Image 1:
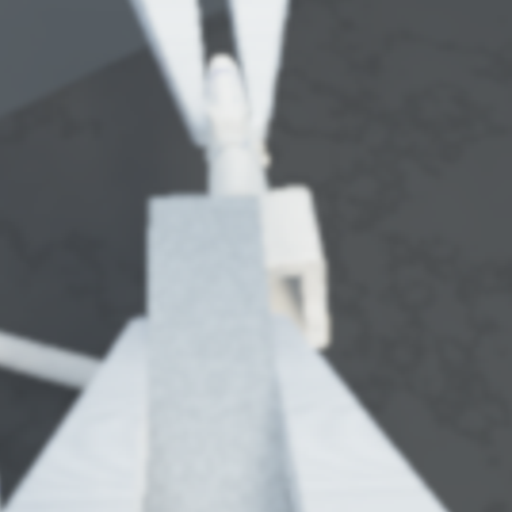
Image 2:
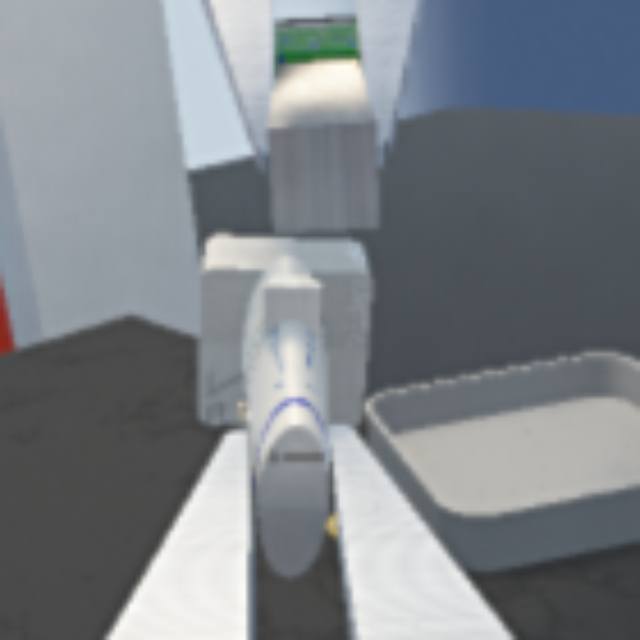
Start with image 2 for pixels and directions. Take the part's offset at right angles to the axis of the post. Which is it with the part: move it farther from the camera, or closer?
Move it closer to the camera, 20.5 mm.

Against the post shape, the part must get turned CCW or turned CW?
CCW

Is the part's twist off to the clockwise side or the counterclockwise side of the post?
clockwise

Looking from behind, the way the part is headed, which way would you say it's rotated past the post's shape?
Clockwise.

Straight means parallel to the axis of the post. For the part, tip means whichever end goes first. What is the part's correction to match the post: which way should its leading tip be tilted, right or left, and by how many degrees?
Right, 2 degrees

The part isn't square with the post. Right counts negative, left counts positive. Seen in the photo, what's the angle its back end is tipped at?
-2°

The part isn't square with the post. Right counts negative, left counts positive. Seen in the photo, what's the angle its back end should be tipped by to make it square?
2°

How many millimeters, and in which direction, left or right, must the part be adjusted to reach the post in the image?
6.2 mm, right

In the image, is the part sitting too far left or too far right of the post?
Left

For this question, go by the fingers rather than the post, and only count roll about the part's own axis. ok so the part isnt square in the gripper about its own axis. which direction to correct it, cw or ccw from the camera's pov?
ccw

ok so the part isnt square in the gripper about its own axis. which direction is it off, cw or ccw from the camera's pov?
cw

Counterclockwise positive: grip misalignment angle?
-6°
